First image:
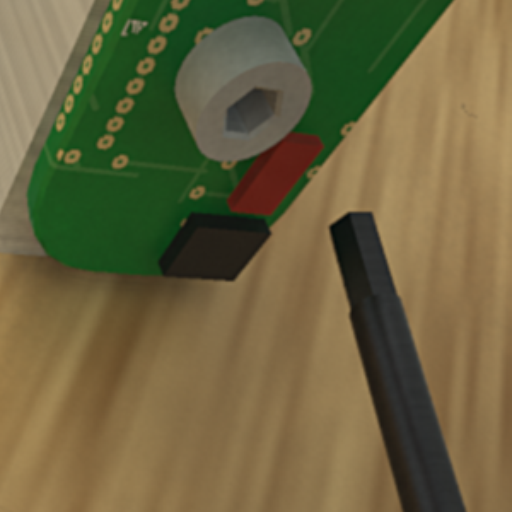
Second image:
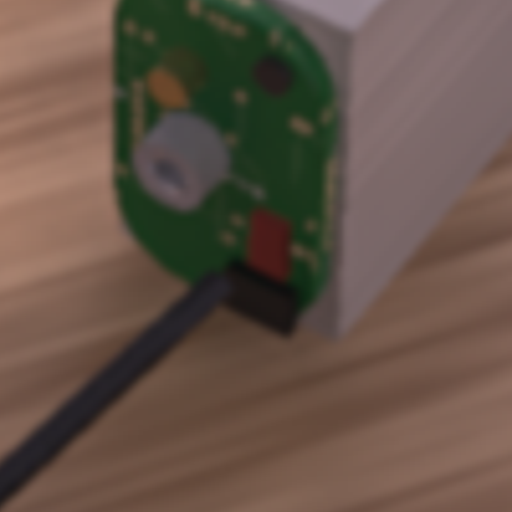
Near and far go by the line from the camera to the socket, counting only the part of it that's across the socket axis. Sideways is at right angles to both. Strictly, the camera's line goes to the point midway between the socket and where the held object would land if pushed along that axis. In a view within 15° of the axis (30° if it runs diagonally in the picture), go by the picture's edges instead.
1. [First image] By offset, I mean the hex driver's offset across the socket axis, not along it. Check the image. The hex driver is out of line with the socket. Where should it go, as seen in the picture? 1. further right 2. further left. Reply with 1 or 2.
2

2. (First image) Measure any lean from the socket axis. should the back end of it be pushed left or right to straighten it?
right

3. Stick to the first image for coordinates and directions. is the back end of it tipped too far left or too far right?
left

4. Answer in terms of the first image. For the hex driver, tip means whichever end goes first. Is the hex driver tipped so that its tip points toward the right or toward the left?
Its tip points toward the right.

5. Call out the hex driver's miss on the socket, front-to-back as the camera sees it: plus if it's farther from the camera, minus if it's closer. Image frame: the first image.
+12.9 mm

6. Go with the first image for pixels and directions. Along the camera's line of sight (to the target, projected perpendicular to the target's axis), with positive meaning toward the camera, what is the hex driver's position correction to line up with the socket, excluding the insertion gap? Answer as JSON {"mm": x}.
{"mm": 12.9}

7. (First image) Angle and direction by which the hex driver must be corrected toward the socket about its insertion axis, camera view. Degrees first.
14° clockwise

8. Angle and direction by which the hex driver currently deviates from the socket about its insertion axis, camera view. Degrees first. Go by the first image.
14° counterclockwise
